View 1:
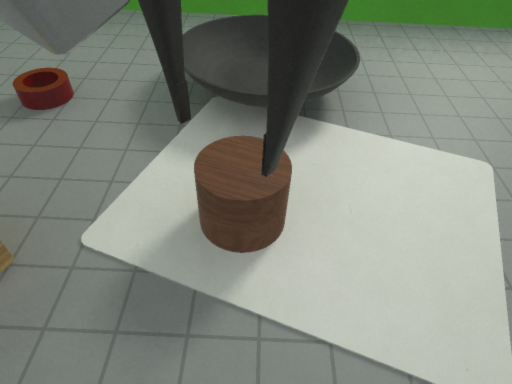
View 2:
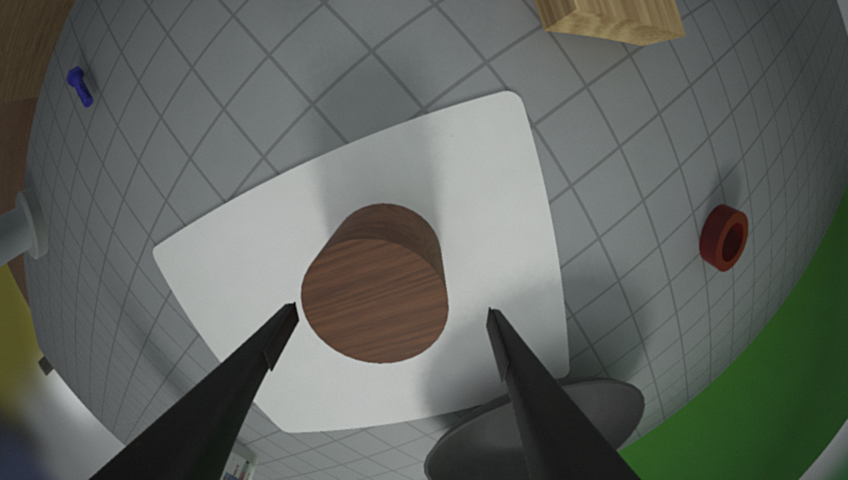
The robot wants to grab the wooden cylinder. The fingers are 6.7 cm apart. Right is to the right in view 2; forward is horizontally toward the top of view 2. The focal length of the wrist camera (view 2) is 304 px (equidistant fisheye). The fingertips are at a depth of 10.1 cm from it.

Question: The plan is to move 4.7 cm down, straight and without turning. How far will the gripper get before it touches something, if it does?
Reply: About 1.6 cm

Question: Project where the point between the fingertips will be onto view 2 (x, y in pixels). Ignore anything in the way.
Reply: (398, 258)

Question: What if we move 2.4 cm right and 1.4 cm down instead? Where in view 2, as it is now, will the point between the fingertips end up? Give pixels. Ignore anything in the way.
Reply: (457, 294)

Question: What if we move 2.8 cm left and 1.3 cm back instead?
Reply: (318, 341)
